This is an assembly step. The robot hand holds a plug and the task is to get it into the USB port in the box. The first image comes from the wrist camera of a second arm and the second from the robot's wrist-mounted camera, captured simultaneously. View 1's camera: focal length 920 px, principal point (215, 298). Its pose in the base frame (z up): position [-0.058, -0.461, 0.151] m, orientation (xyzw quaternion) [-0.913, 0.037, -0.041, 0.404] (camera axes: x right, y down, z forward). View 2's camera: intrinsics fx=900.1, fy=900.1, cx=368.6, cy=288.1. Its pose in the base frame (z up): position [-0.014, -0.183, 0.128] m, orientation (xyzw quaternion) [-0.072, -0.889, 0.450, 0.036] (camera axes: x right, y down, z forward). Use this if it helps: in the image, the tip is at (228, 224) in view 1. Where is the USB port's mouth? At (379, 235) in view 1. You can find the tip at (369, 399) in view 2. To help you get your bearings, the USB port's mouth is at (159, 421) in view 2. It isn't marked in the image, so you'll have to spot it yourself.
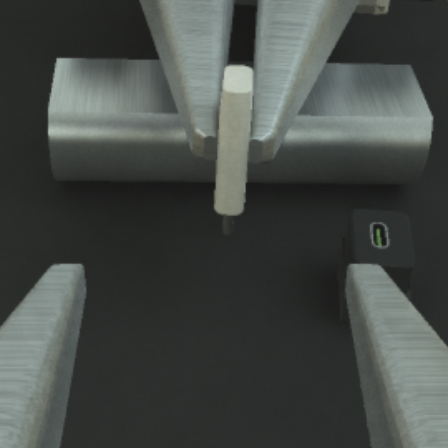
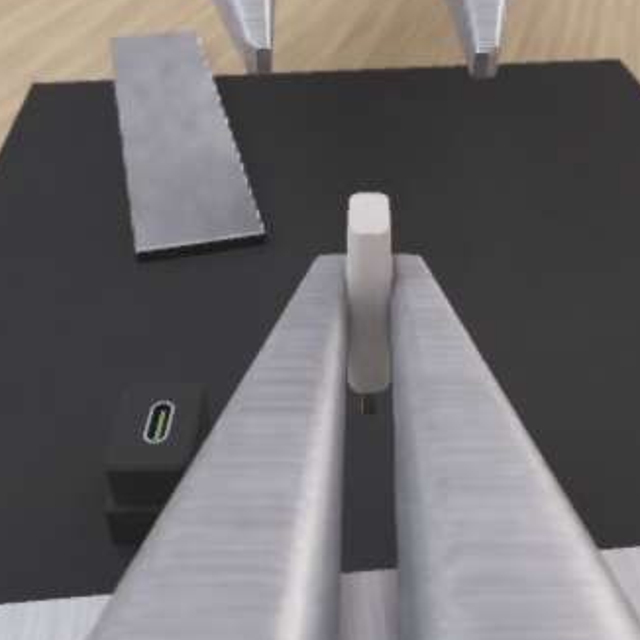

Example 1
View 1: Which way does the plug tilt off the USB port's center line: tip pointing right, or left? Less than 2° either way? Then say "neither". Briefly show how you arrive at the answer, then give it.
Tip at (228, 224)
30 mm back along its center line: (235, 110)
If it were straight, that would be at (235, 110)
The difference has a component of 0.0 px left
At about 4.76 px/mm, that's 0.0 / 4.76 = 0.0 mm
Its rear end leans asin(0.0 / 30) = 0° that way
Answer: neither
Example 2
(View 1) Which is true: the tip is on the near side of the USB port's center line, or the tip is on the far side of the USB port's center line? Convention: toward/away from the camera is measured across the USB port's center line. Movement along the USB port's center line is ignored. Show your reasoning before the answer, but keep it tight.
View 1: tip at (228, 224), USB port at (379, 235)
View 2: tip at (369, 399), USB port at (159, 421)
Let g be the gap along the axis, d the offset away from view 1's camera, and s the offset to the right in view 1
s ≈ -35.1 mm
In view 1 it looks -4.1 mm out along the axis: 0.8 g + 0.6 d + 0.06 s = -4.1
In view 2 it looks -3.9 mm out along the axis: 0.73 g - 0.63 d + 0.27 s = -3.9
Solving: g = 2.2 mm, d = -6.3 mm
Answer: near side
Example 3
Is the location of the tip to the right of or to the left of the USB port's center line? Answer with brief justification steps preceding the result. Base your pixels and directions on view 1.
Tip at (228, 224), USB port at (379, 235)
Gap along the axis ≈ 2.2 mm
Pushed straight in, it lands at (227, 232)
Its miss has a component of 150.8 px left
Scale that way ≈ 4.29 px/mm
Offset = 150.8 / 4.29 = 35.2 mm
Answer: left
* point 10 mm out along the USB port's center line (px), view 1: (386, 200)
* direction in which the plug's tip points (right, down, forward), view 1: [-0.05, 0.74, 0.67]
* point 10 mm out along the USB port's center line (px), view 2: (150, 377)
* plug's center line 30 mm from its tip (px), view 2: (369, 254)
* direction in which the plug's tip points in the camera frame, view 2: [0.00, 0.81, 0.59]
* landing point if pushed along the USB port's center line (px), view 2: (369, 409)
